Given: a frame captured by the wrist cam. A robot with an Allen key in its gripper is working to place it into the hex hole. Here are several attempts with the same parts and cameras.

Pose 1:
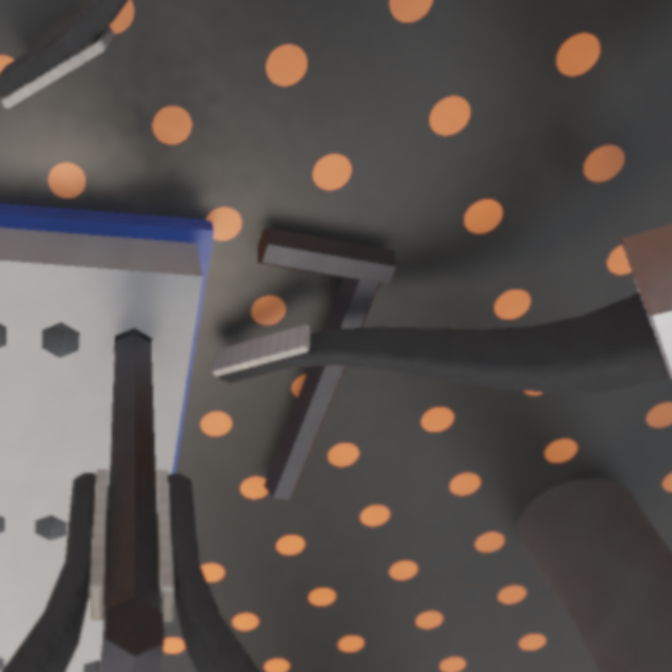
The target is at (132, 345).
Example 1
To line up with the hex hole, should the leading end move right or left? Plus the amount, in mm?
0.0 mm

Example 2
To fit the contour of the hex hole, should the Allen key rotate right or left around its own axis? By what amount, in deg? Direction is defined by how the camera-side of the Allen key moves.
0 deg

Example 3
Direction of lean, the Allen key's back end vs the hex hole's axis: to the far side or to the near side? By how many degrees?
0 deg

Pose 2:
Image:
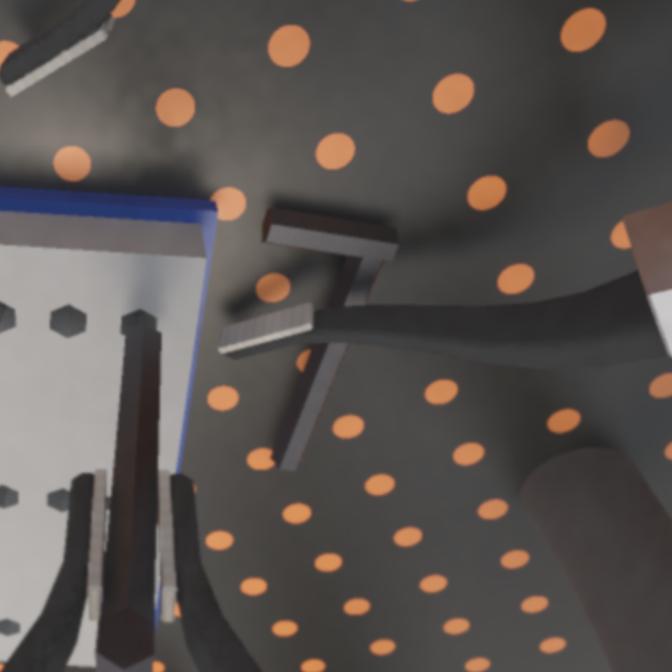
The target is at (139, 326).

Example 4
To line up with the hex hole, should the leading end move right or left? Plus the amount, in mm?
1.0 mm left

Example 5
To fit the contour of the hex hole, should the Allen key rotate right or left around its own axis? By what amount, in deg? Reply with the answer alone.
4 deg right

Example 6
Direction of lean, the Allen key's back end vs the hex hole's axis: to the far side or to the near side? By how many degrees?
1 deg to the far side

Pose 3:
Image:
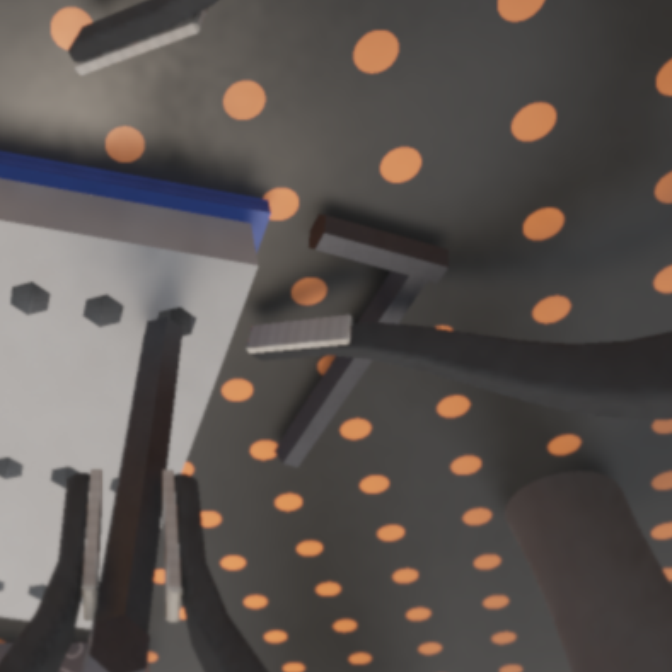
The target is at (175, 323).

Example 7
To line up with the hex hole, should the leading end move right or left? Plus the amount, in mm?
2.6 mm right

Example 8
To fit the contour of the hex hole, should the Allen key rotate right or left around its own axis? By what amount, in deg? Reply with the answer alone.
0 deg

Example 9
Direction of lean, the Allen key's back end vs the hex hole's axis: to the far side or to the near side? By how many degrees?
1 deg to the near side

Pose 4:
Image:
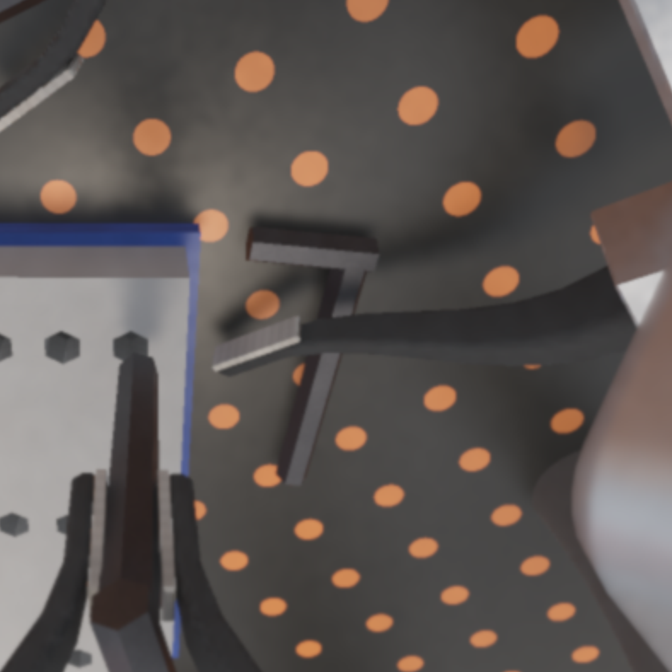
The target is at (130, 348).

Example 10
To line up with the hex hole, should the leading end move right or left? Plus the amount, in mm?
1.8 mm left

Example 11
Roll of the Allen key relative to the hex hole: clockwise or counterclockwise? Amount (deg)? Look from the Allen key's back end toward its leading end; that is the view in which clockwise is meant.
15 deg counterclockwise

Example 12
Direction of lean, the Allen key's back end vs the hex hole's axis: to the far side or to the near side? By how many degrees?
7 deg to the near side

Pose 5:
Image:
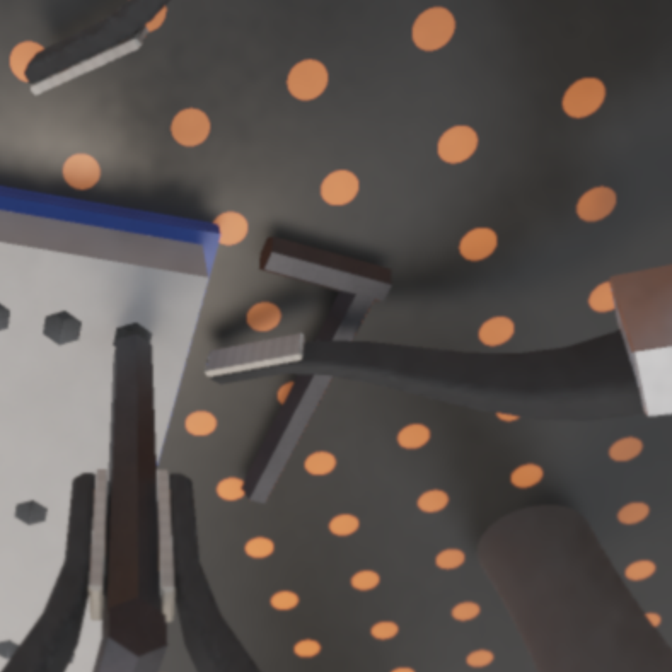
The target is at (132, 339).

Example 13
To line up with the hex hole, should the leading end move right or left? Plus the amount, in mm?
0.0 mm

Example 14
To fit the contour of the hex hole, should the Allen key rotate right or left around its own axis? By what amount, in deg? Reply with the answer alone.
0 deg

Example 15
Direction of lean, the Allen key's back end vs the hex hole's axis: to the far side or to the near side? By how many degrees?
0 deg

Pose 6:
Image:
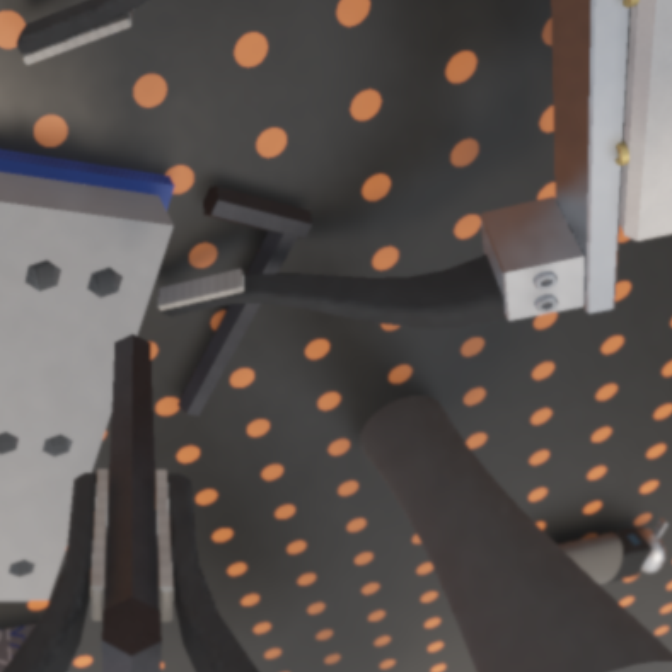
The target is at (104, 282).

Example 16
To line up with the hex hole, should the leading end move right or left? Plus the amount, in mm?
1.4 mm left

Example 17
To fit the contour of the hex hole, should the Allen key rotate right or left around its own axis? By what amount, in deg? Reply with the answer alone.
15 deg right

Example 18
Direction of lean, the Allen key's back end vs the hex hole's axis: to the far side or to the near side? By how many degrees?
9 deg to the near side

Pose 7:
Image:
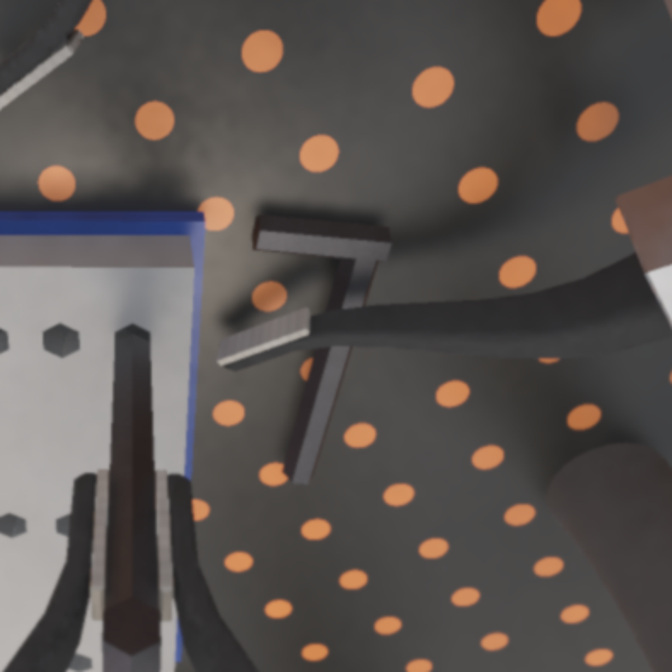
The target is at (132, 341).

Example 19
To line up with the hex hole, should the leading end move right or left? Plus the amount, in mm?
0.0 mm

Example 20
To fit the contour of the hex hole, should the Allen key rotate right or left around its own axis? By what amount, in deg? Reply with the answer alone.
0 deg

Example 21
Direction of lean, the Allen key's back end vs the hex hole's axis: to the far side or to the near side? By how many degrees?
0 deg

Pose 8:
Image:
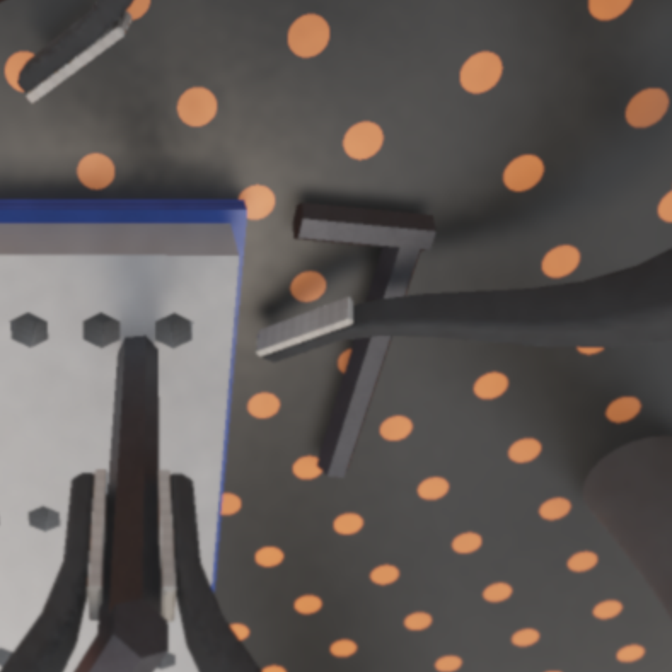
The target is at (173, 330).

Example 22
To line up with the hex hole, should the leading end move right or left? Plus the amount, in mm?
7.7 mm right

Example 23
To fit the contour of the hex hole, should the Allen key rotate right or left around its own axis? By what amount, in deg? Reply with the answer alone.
22 deg left

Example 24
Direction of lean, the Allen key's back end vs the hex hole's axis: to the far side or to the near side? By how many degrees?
0 deg
